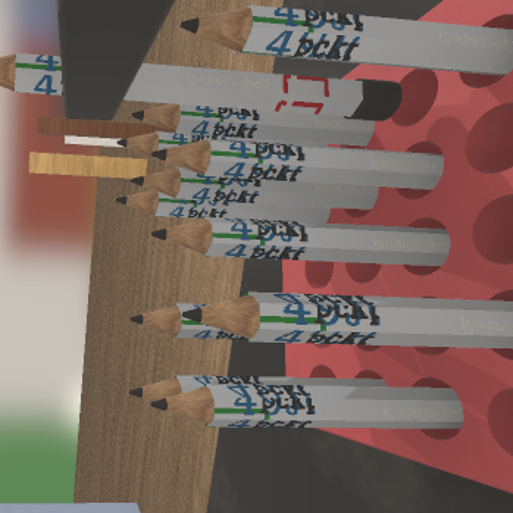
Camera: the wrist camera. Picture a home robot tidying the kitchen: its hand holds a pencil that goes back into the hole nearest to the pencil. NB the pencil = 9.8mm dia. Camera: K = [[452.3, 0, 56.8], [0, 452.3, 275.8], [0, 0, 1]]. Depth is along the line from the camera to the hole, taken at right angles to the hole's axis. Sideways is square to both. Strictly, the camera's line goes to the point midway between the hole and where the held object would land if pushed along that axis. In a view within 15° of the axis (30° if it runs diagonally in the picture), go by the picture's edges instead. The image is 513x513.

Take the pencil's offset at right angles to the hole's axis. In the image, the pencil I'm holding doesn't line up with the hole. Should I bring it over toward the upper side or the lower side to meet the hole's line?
upper

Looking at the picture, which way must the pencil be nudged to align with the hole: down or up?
Up

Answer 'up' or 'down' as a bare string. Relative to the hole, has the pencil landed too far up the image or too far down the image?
down

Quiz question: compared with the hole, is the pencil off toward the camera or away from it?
Toward it

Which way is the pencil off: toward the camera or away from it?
Toward the camera, 3 mm.
